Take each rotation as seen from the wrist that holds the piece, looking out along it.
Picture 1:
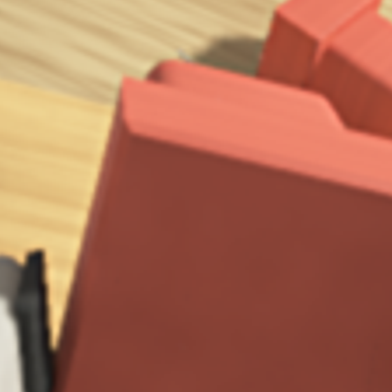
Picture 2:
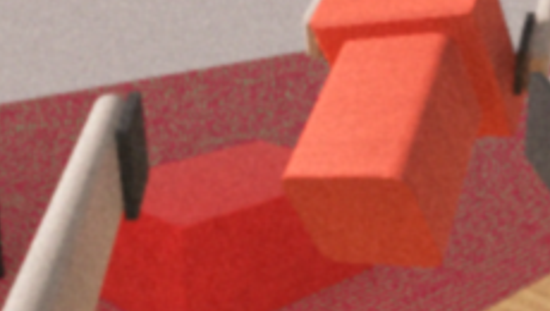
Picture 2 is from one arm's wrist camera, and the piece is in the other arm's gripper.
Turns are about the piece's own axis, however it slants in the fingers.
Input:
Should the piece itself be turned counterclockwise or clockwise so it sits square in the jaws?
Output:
Counterclockwise

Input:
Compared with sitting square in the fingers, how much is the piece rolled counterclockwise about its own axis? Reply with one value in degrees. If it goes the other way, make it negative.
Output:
-17
